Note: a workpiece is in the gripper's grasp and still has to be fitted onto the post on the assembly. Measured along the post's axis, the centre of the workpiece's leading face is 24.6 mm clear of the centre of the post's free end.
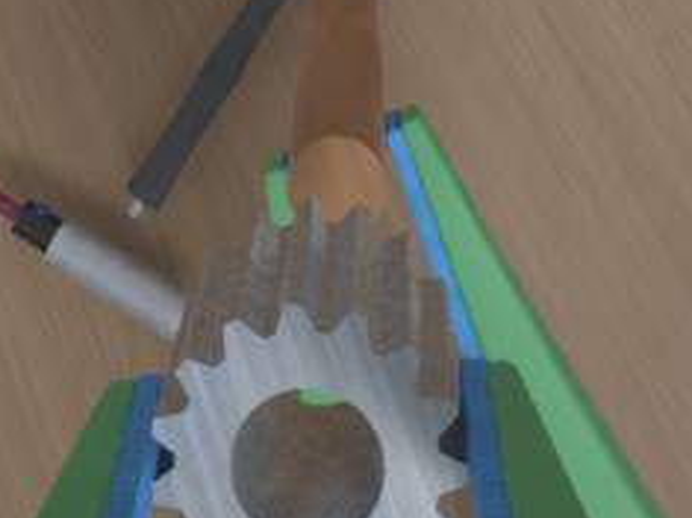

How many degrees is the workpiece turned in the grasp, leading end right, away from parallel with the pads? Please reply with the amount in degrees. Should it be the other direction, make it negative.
2

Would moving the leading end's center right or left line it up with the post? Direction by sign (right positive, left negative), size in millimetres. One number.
1.2

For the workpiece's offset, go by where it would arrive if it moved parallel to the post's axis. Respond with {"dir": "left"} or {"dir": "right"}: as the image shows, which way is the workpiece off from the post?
{"dir": "left"}
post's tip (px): (336, 188)
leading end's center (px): (319, 336)
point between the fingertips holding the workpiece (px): (312, 397)
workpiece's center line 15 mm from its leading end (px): (308, 456)
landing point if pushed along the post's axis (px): (326, 195)
